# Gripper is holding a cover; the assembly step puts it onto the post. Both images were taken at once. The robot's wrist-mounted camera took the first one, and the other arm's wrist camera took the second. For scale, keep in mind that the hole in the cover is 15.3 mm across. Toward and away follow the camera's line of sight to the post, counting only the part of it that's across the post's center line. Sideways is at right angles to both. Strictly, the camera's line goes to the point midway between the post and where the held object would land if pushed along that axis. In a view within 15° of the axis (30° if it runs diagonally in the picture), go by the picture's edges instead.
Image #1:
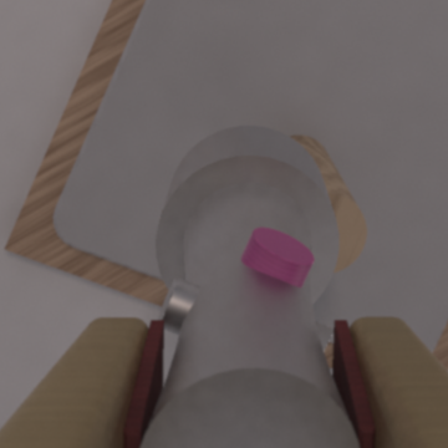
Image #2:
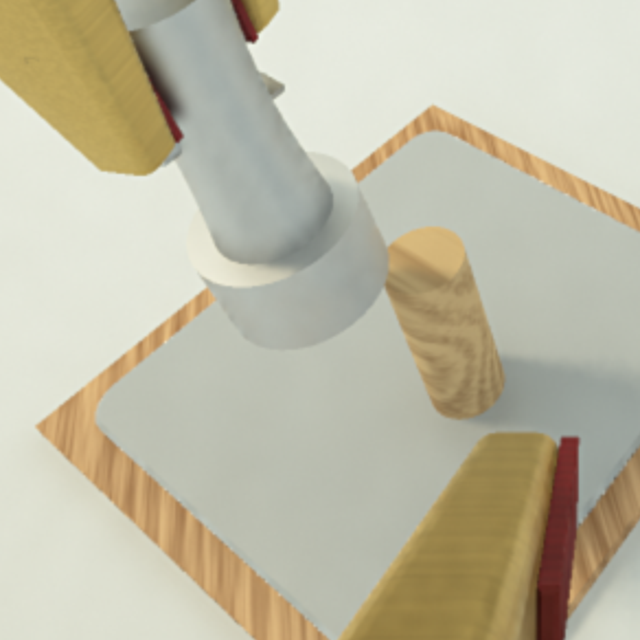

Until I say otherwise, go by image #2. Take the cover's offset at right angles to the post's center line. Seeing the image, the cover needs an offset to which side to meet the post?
The right
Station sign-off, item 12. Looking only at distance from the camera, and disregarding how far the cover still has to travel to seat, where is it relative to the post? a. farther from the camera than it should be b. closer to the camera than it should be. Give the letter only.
b
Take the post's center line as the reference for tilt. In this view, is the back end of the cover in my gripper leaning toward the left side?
Yes
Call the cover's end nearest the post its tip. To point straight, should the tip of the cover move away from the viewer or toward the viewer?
toward
